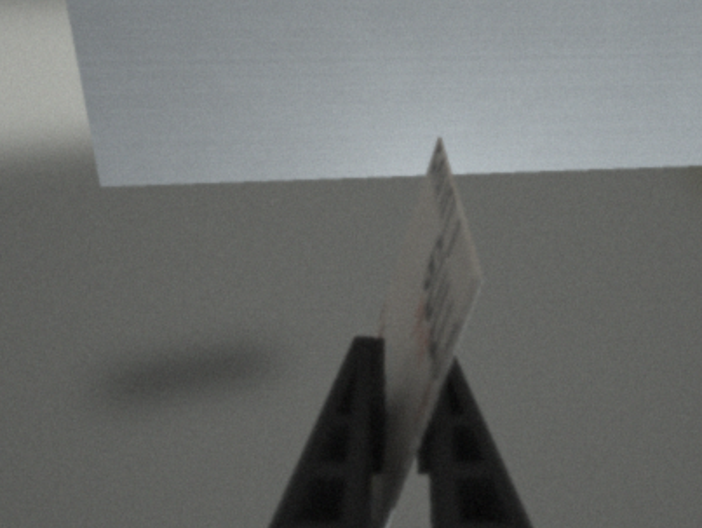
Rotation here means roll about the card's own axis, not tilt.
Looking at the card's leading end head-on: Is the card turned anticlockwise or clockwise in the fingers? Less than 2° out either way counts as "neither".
anticlockwise

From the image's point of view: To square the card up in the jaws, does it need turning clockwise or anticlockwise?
anticlockwise

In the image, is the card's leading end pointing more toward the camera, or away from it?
away

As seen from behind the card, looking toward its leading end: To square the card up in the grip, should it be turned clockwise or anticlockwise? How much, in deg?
anticlockwise, 17°
